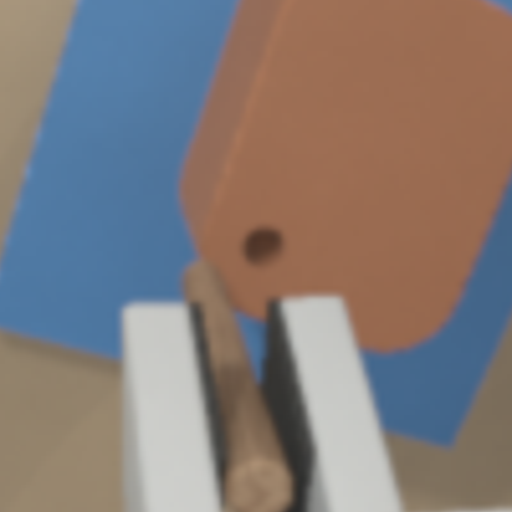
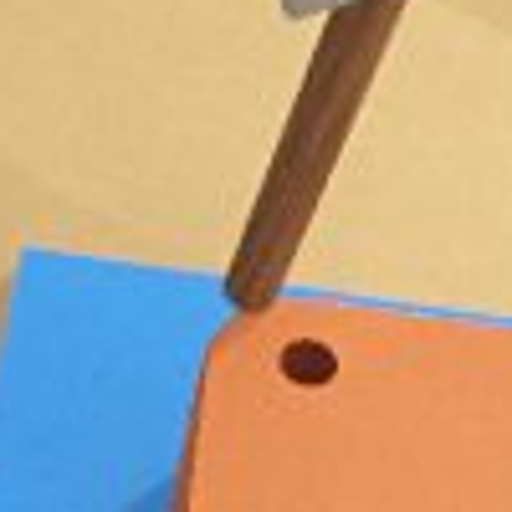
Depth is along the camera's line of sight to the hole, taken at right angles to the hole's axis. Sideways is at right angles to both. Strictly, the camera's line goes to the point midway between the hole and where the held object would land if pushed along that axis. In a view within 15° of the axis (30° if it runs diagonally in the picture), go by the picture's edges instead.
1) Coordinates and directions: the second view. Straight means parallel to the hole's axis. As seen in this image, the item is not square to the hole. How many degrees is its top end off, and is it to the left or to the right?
5.7 degrees, to the right
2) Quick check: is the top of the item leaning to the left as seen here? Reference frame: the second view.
No.
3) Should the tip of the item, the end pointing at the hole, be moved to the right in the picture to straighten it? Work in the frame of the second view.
Yes
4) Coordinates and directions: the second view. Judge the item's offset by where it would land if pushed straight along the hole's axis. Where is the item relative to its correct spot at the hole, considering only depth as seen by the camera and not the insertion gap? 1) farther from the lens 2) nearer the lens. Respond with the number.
1
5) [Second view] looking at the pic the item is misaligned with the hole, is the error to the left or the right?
to the left
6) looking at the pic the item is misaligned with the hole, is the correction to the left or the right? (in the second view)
to the right
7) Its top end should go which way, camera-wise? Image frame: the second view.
Toward the camera.
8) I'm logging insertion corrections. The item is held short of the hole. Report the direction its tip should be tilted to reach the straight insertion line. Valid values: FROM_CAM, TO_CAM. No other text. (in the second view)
FROM_CAM
